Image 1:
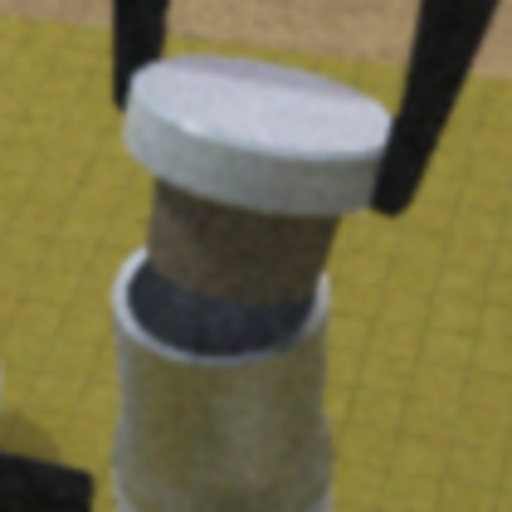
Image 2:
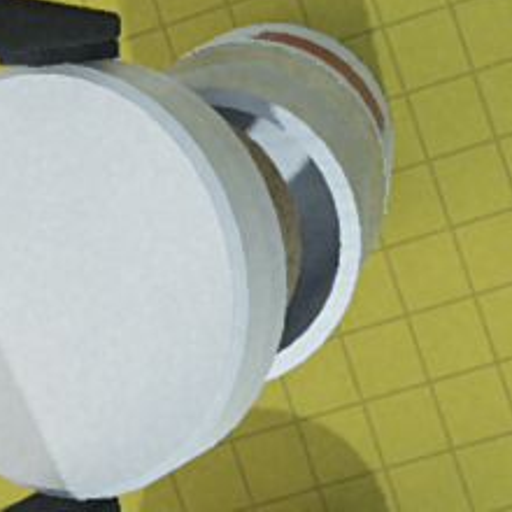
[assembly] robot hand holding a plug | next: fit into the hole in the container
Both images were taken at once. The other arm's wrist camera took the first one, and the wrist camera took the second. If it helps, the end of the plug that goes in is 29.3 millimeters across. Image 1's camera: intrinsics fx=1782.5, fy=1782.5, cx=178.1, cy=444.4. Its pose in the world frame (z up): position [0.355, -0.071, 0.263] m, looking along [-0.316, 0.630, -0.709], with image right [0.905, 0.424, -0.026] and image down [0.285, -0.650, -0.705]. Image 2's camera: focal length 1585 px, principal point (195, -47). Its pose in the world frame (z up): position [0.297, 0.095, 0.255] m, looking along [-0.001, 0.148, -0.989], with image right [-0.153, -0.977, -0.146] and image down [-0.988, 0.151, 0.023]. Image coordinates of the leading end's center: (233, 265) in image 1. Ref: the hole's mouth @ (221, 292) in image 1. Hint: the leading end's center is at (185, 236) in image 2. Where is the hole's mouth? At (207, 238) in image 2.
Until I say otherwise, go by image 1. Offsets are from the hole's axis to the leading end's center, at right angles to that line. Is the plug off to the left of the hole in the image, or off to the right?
It's off to the right.
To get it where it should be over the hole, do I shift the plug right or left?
left
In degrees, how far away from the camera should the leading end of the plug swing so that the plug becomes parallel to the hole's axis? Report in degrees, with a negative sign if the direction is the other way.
16
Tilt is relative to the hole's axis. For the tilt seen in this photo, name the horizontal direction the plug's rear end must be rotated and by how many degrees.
Left, 12°
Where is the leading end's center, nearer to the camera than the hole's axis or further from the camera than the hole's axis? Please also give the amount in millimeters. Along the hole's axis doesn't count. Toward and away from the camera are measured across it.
further, 0.7 mm
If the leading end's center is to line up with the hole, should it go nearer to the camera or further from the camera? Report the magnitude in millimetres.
nearer, 0.7 mm
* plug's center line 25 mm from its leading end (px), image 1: (266, 113)
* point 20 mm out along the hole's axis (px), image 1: (219, 190)
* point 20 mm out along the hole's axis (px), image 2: (179, 279)
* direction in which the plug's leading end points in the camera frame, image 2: [0.48, 0.00, 0.88]
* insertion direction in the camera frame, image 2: [0.15, -0.02, 0.99]
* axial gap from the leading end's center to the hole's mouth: 4.9 mm
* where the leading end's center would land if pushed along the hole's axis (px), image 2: (192, 227)
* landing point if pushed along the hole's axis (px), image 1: (233, 289)
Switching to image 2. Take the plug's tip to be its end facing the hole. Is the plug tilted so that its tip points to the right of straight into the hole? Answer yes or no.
yes
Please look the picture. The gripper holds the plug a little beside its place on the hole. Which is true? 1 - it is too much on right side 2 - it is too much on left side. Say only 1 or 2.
2
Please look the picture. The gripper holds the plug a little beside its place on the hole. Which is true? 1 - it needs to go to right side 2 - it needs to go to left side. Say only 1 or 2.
1
